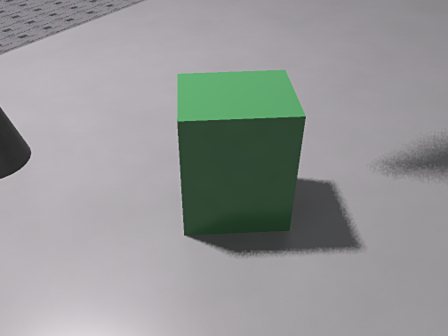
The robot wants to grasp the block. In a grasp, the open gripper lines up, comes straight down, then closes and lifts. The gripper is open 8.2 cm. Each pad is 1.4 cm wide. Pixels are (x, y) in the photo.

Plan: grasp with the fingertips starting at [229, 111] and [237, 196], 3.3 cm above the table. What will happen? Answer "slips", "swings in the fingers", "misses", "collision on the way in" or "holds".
holds
